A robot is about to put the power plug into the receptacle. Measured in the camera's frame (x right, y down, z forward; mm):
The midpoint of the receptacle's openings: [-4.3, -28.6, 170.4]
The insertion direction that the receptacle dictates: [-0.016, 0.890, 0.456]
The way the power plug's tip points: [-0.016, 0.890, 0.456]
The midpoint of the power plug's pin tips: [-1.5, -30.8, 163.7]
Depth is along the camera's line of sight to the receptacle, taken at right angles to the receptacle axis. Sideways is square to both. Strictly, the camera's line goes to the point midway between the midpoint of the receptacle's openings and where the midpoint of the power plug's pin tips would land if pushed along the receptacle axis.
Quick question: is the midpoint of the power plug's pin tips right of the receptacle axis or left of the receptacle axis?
Right
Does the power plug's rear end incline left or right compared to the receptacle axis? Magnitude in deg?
0 degrees
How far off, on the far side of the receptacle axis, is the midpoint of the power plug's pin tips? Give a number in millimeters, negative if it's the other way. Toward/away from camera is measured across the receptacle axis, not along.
-5.0
